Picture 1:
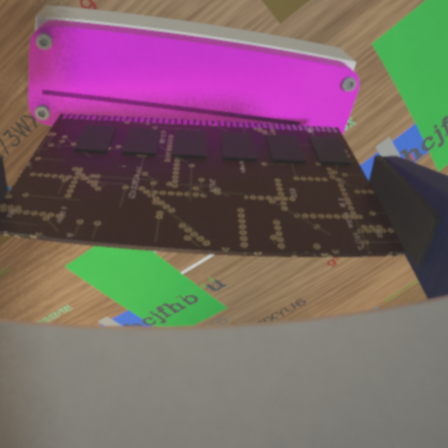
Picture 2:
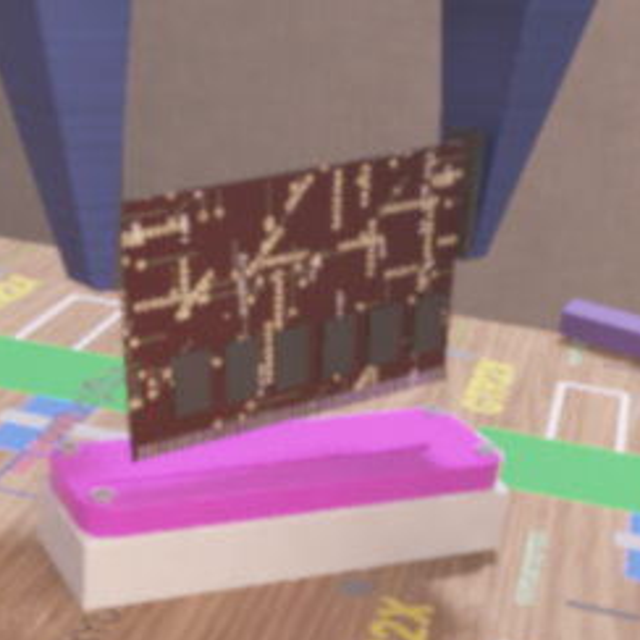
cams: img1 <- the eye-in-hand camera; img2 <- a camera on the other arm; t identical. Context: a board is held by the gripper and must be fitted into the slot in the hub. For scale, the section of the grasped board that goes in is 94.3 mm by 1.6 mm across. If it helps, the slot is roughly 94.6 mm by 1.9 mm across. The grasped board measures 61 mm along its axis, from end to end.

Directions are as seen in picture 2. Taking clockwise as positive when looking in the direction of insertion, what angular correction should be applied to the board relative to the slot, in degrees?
7°
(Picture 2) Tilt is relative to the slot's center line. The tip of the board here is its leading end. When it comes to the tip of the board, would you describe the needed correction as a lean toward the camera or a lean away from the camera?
Toward
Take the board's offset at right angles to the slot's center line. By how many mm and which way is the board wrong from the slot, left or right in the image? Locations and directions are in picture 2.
6.2 mm right
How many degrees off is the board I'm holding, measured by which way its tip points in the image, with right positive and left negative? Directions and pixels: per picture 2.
5°
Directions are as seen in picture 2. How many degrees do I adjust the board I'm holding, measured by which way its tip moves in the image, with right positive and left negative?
-5°
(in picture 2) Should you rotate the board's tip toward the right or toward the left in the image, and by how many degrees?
Toward the left, 5°
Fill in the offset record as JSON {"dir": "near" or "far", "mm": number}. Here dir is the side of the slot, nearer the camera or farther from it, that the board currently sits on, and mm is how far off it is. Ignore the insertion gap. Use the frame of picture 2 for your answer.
{"dir": "far", "mm": 4.8}
